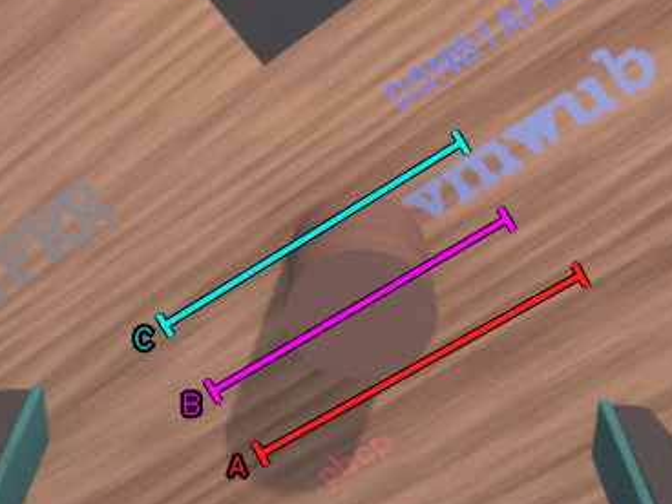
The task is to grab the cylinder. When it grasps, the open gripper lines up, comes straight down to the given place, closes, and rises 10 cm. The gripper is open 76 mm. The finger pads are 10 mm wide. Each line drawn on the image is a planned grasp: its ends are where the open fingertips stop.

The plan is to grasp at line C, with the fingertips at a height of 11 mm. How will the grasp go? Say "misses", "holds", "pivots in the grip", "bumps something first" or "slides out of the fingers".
slides out of the fingers
